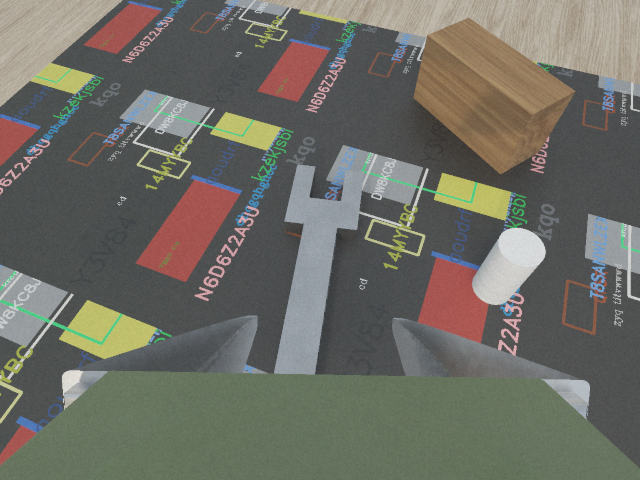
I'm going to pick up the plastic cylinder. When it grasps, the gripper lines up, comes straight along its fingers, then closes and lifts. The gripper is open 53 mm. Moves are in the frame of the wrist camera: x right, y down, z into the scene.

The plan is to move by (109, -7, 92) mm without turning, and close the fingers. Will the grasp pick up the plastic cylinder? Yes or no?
Yes
